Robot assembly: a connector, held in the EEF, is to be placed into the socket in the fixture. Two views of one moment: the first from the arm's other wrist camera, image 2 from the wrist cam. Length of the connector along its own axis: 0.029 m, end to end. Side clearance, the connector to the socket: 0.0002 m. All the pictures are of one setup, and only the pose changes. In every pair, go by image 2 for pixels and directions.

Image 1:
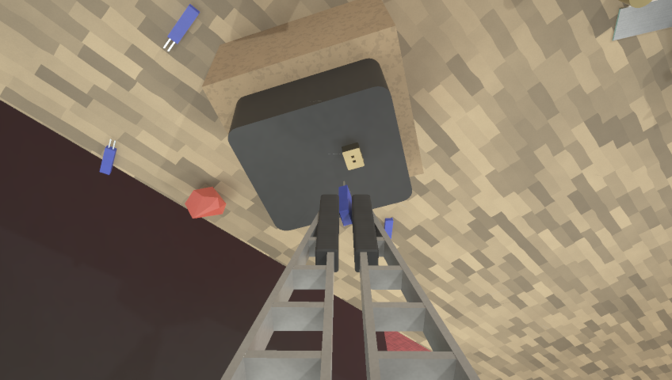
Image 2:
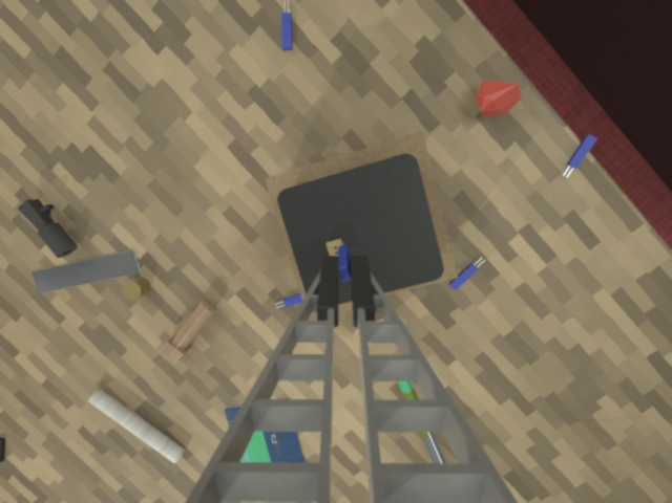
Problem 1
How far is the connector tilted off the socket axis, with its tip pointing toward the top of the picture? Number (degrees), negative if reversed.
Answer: 15
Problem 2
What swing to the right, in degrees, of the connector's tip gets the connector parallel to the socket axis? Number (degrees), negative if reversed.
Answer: 4
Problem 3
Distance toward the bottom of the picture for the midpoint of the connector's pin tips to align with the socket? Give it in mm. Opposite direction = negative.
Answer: 5.1
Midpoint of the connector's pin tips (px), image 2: (344, 244)
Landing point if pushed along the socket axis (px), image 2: (345, 240)

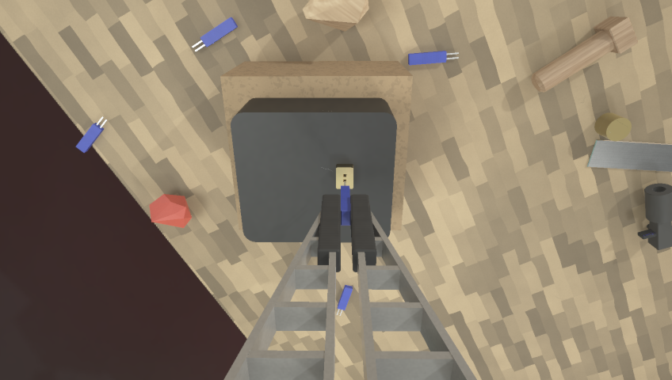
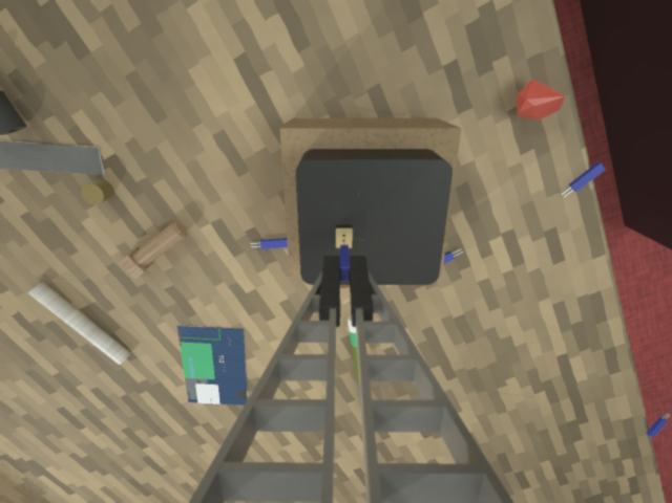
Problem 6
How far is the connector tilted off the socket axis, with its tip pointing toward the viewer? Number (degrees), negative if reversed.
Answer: 0
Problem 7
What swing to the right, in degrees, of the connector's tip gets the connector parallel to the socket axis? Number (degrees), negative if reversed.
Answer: 0
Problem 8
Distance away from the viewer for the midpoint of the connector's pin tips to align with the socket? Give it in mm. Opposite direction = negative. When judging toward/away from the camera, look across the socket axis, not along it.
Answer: 0.0
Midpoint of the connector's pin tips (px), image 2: (344, 244)
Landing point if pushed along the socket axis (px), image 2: (344, 238)

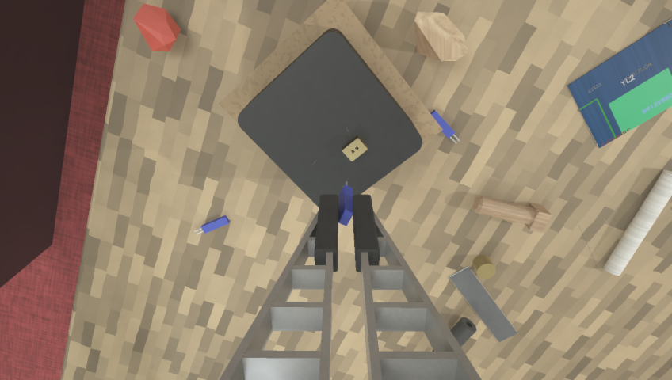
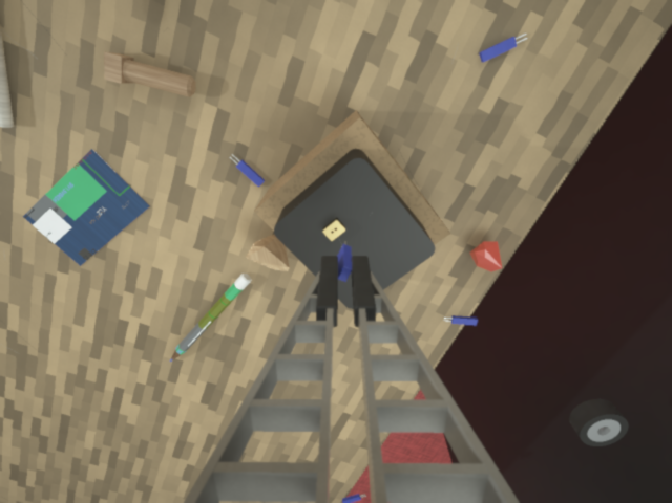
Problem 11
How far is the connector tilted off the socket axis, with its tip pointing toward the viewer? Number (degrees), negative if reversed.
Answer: 0
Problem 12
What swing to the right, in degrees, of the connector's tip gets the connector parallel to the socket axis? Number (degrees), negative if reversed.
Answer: 0
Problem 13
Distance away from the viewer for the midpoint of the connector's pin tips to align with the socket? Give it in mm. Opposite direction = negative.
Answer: 5.2
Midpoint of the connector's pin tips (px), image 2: (344, 244)
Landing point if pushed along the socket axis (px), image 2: (343, 221)

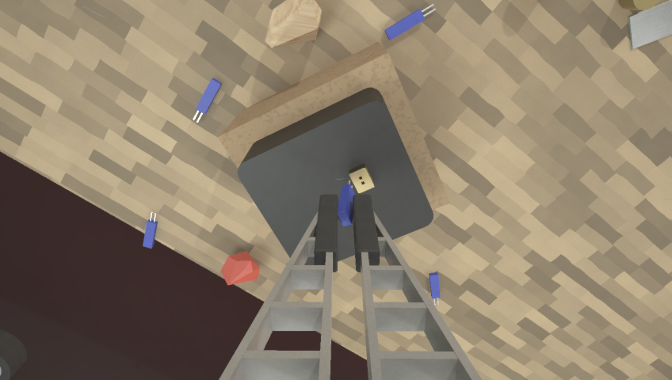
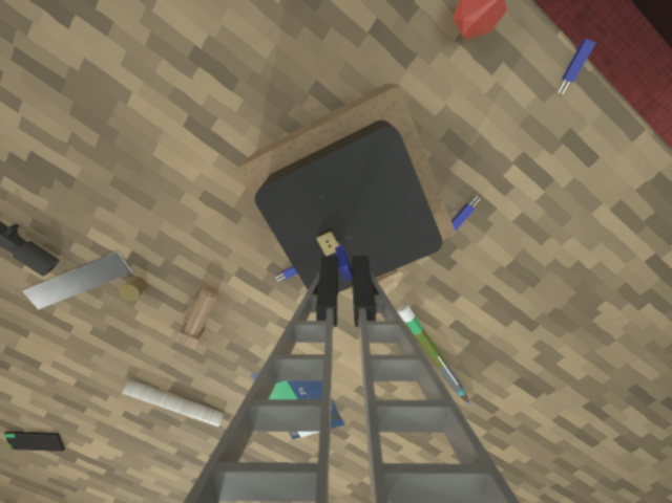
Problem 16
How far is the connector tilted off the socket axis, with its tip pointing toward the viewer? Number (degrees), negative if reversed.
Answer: -2
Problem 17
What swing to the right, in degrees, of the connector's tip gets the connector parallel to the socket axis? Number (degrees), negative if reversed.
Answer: 5
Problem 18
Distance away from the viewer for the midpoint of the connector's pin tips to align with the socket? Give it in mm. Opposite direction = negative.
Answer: 0.4
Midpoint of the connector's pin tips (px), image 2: (339, 245)
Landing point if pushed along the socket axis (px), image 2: (339, 243)
